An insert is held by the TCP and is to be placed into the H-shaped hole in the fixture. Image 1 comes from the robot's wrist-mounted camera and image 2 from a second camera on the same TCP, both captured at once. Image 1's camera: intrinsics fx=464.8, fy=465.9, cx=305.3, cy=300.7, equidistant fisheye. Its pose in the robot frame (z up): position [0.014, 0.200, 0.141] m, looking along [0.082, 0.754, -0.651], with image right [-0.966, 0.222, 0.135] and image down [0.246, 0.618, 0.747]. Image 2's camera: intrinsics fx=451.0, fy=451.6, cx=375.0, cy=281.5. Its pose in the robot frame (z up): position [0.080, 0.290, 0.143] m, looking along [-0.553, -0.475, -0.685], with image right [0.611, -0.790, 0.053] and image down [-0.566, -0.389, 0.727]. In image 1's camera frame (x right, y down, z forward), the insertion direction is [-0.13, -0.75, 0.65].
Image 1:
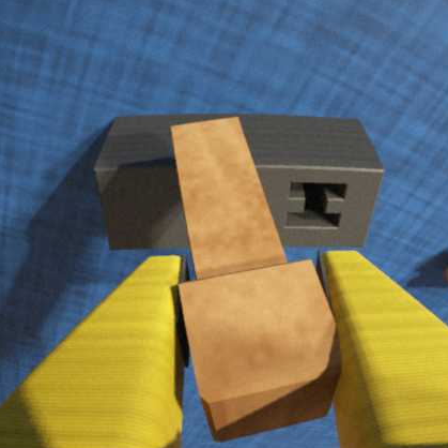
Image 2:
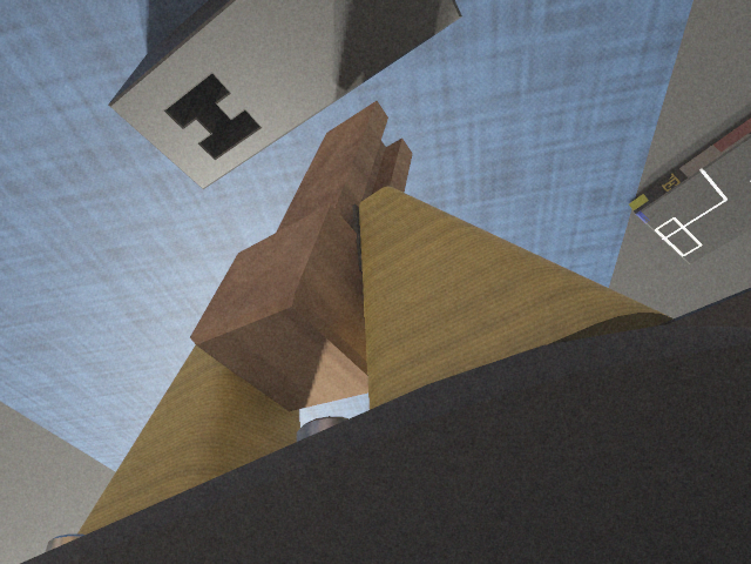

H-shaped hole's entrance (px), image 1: (315, 206)
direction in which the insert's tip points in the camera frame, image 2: [0.17, -0.70, 0.69]
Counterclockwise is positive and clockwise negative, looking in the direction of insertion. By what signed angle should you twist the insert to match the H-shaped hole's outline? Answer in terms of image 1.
-3°
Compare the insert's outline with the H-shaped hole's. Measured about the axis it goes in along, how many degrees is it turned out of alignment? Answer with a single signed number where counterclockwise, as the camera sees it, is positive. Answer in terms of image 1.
+3 degrees
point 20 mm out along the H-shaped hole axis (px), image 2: (196, 162)
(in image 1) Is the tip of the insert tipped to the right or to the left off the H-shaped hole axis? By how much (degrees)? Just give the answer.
left, 9°
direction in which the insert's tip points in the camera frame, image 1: [-0.29, -0.81, 0.50]
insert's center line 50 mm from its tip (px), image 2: (319, 282)
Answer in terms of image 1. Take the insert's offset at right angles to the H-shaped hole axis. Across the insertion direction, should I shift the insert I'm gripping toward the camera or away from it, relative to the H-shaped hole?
I should shift it away from the camera.
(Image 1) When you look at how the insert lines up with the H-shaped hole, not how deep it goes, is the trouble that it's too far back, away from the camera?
No
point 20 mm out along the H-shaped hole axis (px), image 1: (326, 252)
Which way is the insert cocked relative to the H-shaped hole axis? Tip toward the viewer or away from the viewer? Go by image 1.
toward
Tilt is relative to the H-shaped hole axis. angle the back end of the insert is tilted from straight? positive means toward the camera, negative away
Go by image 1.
-9°
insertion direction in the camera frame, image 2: [-0.05, -0.73, 0.68]
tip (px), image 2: (370, 141)
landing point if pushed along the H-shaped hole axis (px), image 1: (207, 132)
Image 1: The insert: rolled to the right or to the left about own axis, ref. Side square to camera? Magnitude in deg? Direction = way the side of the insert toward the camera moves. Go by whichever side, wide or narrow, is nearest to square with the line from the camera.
right, 7°
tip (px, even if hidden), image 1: (205, 146)
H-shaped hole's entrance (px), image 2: (213, 119)
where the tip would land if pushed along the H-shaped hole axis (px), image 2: (368, 127)
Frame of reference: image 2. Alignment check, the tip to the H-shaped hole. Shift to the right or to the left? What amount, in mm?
left, 38.7 mm
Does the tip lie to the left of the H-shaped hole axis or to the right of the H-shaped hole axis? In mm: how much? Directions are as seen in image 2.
right, 38.7 mm
